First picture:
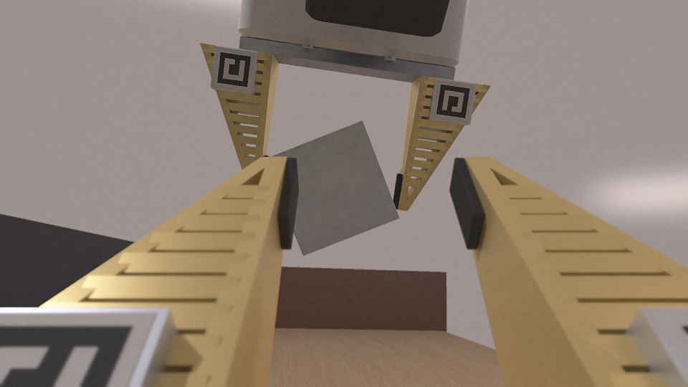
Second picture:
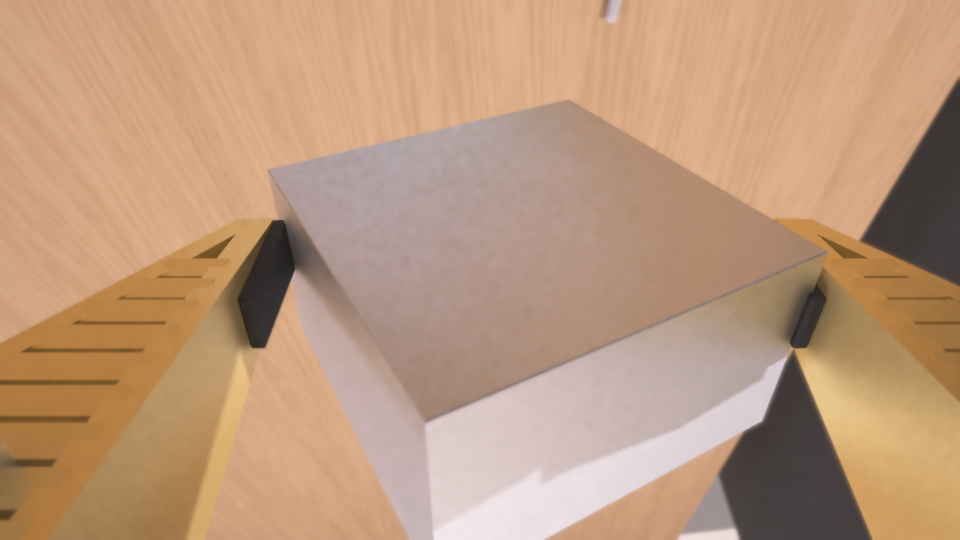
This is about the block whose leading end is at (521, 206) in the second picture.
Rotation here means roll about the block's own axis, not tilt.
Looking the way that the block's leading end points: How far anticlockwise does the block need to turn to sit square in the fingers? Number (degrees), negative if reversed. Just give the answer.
29
